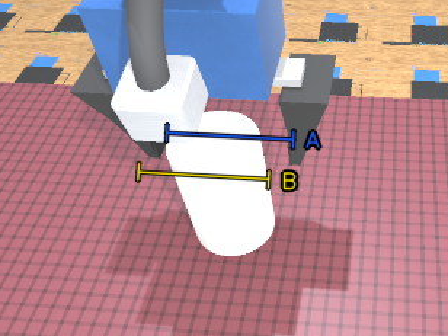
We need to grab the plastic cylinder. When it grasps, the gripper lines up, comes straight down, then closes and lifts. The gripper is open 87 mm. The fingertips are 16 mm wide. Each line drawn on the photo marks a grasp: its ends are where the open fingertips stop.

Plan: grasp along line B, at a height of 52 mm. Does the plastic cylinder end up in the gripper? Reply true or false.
true
